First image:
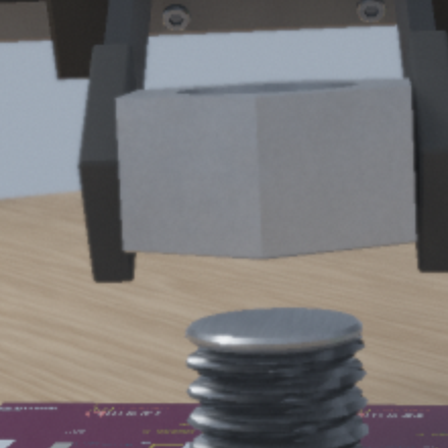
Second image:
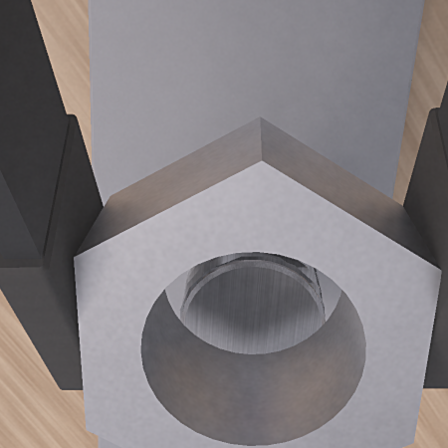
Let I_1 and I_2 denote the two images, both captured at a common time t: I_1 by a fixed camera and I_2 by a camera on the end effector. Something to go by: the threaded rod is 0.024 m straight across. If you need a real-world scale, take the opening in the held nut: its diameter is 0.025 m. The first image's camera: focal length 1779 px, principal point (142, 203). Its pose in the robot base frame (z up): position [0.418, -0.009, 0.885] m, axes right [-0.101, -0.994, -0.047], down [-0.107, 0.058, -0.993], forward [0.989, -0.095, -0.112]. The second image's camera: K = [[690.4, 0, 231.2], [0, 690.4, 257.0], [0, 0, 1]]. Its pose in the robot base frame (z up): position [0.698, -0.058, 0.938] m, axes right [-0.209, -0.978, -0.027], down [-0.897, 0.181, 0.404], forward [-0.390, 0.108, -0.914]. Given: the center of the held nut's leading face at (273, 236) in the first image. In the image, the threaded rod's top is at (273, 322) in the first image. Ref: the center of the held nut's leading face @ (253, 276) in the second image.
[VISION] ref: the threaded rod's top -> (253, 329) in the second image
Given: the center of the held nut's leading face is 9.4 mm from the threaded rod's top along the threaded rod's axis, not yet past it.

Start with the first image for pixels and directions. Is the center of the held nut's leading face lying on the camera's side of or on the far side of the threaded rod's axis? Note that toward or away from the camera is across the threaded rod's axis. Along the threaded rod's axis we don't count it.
Far side
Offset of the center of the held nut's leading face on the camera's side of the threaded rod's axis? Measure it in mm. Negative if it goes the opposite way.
-13.7
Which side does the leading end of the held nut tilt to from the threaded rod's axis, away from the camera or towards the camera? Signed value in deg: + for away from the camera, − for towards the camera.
0
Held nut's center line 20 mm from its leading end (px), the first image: (267, 90)
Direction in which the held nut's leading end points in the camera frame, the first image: [0.05, 0.99, 0.11]
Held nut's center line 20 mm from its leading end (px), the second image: (253, 353)
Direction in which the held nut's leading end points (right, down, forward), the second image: [0.03, -0.40, 0.92]
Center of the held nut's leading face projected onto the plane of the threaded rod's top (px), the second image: (253, 249)
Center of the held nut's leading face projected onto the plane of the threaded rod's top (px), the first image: (276, 304)
